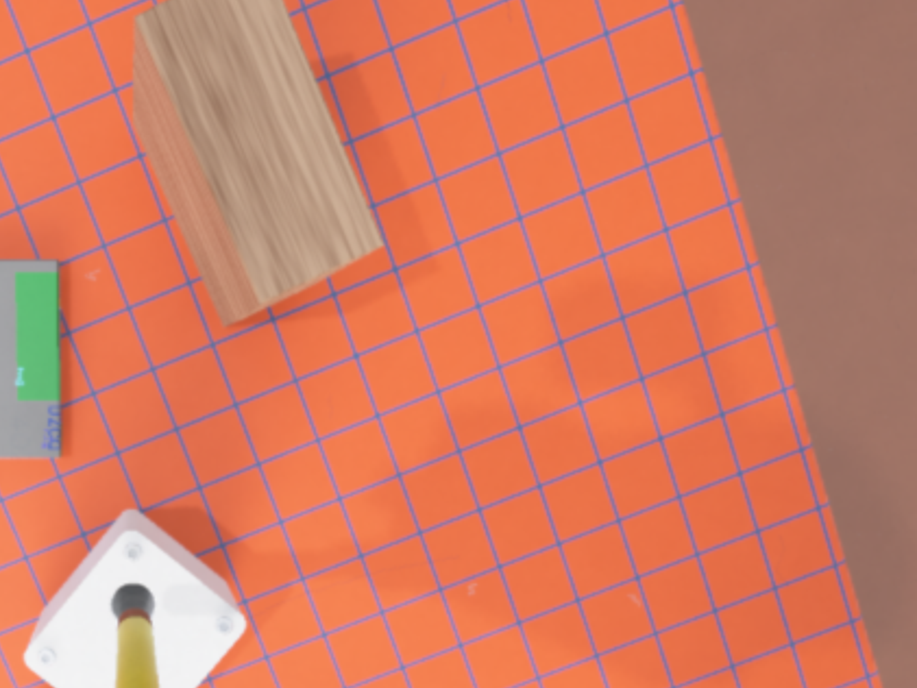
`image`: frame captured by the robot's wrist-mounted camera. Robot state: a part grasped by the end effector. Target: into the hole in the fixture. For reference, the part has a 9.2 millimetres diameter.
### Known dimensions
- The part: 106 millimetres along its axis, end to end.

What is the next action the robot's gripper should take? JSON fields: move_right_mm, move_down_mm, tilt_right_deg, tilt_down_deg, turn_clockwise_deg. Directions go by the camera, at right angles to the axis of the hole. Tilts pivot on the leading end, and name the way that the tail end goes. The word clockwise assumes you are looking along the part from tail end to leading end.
{"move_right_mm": -0.4, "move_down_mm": 0.9, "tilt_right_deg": 0, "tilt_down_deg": 0, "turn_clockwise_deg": 0}
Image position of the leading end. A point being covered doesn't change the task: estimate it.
(134, 624)
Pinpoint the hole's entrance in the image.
(133, 604)
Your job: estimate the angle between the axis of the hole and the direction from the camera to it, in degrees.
13
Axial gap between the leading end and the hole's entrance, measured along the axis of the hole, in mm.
Unclear from nearly end-on: about 13 to 42 mm. A side view would settle it.
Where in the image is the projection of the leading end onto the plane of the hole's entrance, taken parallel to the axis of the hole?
(134, 601)
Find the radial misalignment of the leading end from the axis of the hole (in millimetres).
0.9
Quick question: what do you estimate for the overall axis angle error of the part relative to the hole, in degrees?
0
